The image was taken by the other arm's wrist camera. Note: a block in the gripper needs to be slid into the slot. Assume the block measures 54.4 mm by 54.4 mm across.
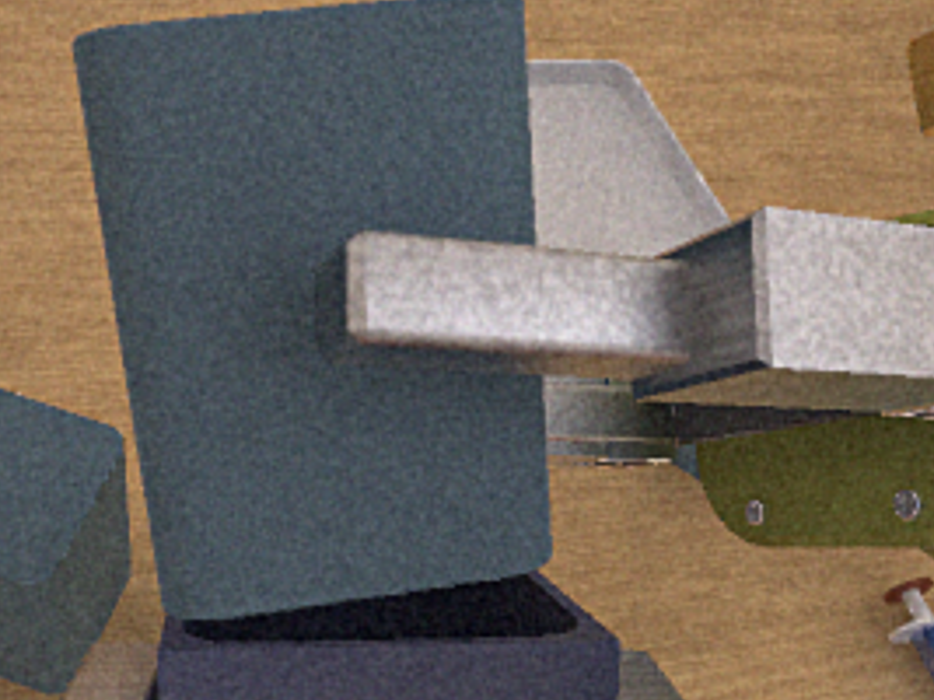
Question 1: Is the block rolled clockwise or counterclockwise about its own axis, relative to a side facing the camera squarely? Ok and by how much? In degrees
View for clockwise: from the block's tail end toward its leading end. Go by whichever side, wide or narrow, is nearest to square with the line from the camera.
counterclockwise, 6 degrees
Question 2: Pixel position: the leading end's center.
(339, 535)
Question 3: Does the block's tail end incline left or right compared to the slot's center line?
left
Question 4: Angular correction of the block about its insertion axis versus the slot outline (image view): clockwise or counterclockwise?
clockwise
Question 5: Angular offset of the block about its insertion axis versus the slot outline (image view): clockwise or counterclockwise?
counterclockwise
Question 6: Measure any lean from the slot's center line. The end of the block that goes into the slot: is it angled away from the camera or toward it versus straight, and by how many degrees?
Away from the camera, 6°
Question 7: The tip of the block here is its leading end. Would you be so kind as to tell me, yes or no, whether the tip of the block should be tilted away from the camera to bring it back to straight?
No
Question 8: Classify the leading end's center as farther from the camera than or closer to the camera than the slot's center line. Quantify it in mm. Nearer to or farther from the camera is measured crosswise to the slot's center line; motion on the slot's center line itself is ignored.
0 mm
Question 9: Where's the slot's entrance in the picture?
(364, 583)
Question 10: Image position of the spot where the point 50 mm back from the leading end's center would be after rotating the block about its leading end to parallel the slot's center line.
(343, 207)
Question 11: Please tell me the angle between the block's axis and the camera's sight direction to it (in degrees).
71 degrees
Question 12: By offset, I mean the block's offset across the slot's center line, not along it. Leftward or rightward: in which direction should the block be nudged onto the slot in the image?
Rightward
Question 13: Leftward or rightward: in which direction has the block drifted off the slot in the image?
Leftward
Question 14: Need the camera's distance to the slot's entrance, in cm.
16.0 cm
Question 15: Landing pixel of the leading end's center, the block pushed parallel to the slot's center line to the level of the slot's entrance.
(339, 583)
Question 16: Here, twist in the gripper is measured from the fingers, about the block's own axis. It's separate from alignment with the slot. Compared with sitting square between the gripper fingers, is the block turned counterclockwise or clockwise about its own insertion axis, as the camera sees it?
Clockwise
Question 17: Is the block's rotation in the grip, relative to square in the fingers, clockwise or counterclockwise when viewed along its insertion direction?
Clockwise
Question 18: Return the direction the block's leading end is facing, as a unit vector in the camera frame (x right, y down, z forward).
[0.11, 0.96, 0.26]
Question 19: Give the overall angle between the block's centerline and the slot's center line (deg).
9 degrees
